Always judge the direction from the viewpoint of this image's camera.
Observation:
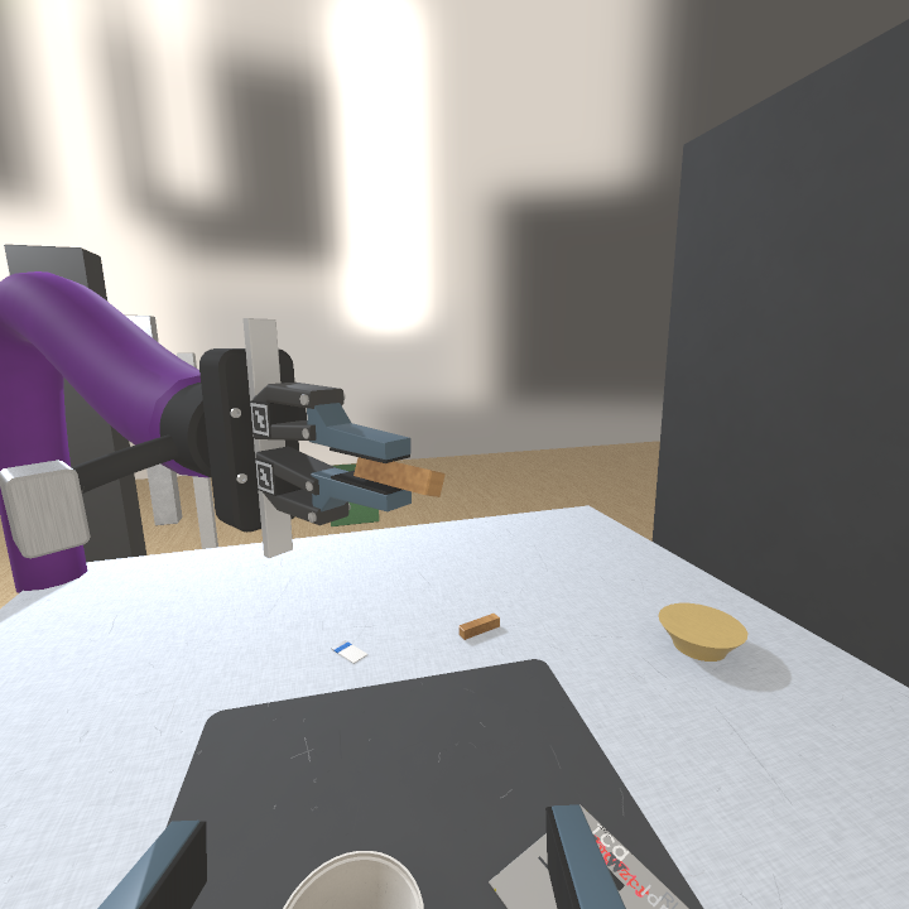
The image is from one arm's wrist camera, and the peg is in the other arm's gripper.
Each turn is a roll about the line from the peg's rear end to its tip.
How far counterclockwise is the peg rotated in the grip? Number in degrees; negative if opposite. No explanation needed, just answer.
-20
